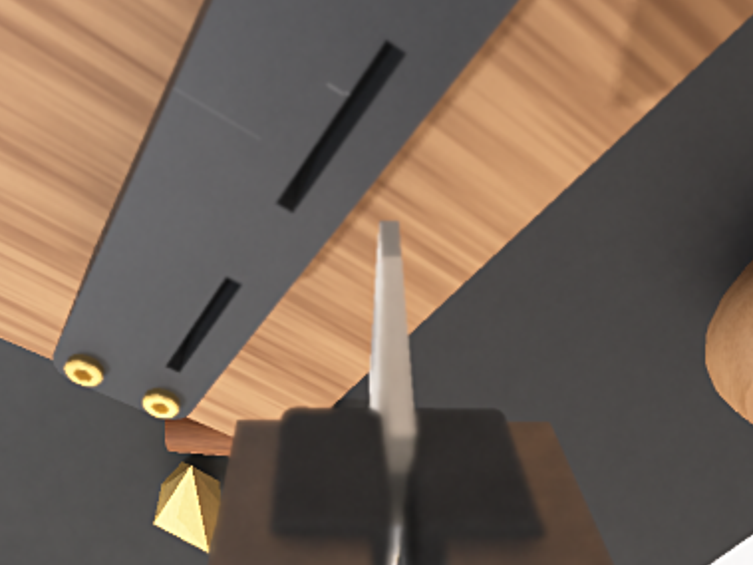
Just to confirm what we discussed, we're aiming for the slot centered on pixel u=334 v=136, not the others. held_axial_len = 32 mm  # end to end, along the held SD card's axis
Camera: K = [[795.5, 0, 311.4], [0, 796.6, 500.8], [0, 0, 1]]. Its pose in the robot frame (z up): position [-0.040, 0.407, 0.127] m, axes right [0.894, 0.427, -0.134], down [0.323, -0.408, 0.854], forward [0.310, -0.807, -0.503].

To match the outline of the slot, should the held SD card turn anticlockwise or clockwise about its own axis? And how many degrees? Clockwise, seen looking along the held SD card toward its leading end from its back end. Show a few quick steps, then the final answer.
Across its leading end, its midline runs from (374, 305) to (391, 305)
Matched to the slot, that would run from (375, 301) to (389, 309)
So it's rolled about 31° anticlockwise
Answer: Clockwise, 31 degrees
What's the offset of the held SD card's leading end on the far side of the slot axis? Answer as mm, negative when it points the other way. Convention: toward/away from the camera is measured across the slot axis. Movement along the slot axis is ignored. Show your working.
Leading end at (382, 305), slot at (334, 136)
Gap along the axis ≈ 9.8 mm
Pushed straight in, it lands at (389, 249)
Its miss has a component of 104.0 px further from the camera
Scale that way ≈ 6.91 px/mm
Offset = 104.0 / 6.91 = 15.1 mm
Answer: 15.1
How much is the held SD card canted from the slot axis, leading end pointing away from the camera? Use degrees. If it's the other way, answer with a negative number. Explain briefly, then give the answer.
Leading end at (382, 305)
30 mm back along its center line: (392, 499)
If it were straight, that would be at (357, 515)
The difference has a component of 18.1 px nearer to the camera
At about 4.98 px/mm, that's 18.1 / 4.98 = 3.6 mm
Its back end leans asin(3.6 / 30) = 7° that way, so its leading end points further from the camera
Answer: 7
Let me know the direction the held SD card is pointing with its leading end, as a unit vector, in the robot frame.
[-0.05, -0.15, -0.99]
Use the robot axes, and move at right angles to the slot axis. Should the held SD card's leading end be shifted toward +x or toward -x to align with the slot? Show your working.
Move to the right ≈ -8.6 mm, along [0.93, 0.37, 0.00]
Move further from the camera ≈ -15.1 mm, along [0.37, -0.93, 0.00]
x: -8.6 × 0.93 + -15.1 × 0.37 = -13.6 mm
Answer: -x
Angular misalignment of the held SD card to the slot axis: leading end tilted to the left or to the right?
Left
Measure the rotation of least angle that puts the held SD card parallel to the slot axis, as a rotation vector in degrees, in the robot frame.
[9, -3, 0]
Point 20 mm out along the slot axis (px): (310, 260)
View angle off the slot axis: 35 degrees
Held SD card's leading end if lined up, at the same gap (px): (323, 193)
